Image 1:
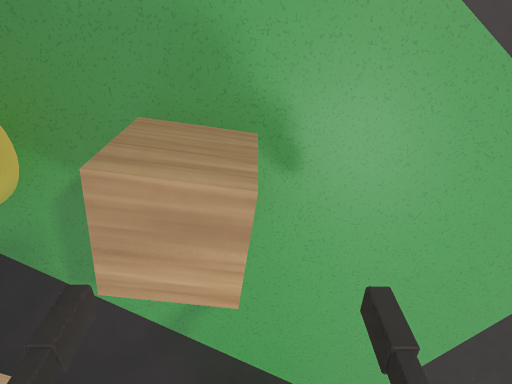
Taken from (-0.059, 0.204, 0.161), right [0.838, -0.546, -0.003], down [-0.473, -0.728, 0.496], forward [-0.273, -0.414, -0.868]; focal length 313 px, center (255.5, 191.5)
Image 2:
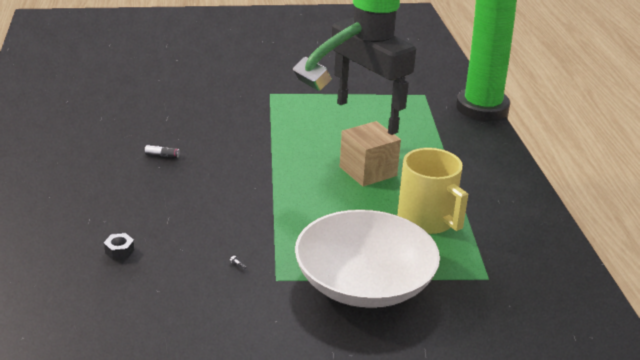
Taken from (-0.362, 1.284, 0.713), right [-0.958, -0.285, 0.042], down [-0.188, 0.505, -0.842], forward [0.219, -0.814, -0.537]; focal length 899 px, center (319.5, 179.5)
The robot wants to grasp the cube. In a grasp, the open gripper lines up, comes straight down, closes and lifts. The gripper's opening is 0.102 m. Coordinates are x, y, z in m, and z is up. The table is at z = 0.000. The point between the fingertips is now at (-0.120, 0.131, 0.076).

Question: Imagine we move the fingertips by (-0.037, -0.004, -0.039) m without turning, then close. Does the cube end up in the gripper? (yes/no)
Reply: no

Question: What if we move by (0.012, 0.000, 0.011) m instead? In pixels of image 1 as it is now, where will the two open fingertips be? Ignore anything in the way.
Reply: (107, 308) and (405, 310)

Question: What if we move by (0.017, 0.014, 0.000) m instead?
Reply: (99, 254) and (391, 256)
